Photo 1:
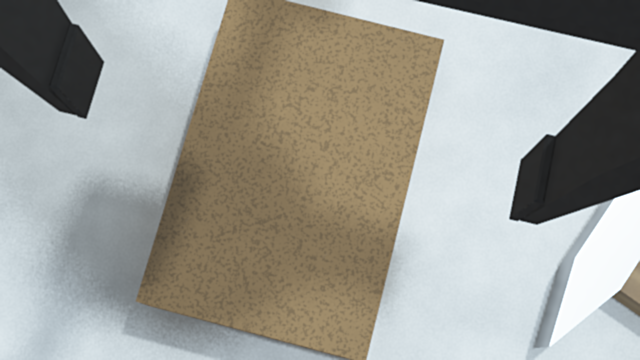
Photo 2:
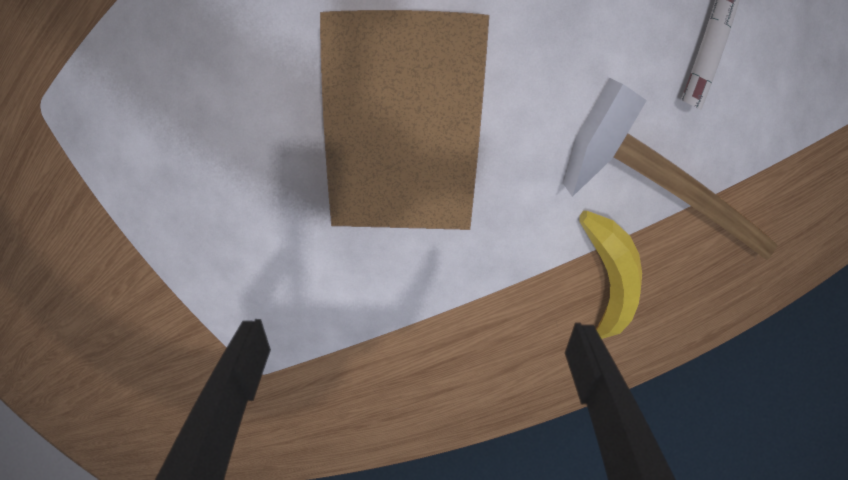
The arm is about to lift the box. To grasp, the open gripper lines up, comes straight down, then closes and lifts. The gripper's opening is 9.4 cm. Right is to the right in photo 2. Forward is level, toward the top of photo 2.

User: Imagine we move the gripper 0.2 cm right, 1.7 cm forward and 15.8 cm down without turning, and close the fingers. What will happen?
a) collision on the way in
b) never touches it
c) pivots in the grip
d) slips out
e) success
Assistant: a
